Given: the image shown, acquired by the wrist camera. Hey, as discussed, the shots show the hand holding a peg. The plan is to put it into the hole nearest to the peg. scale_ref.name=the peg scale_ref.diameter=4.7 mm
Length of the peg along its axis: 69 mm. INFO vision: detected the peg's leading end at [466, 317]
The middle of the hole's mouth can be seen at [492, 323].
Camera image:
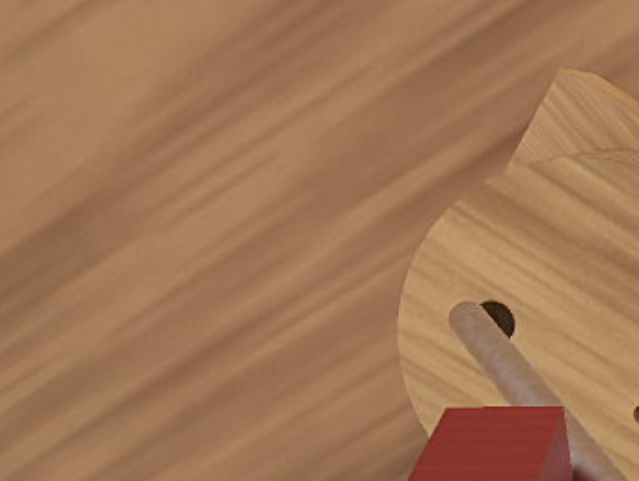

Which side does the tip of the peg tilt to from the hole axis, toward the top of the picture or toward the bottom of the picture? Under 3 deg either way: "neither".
up
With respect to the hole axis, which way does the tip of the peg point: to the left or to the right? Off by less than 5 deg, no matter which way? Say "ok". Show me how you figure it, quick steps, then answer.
Tip at [466, 317]
30 mm back along its center line: [546, 417]
If it were straight, that would be at [382, 371]
The difference has a component of 145.4 px to the right
At about 9.74 px/mm, that's 145.4 / 9.74 = 14.9 mm
Its back end leans asin(14.9 / 30) = 30° that way, so its tip points to the left
=> left
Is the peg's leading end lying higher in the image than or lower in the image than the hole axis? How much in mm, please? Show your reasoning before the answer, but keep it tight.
Tip at [466, 317], hole at [492, 323]
Gap along the axis ≈ 22.5 mm
Pushed straight in, it lands at [509, 289]
Its miss has a component of 33.7 px toward the top of the picture
Scale that way ≈ 6.85 px/mm
Offset = 33.7 / 6.85 = 4.9 mm
=> 4.9 mm higher
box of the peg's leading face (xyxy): [447, 299, 484, 335]
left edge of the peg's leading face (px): [447, 321]
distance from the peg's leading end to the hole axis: 5.7 mm
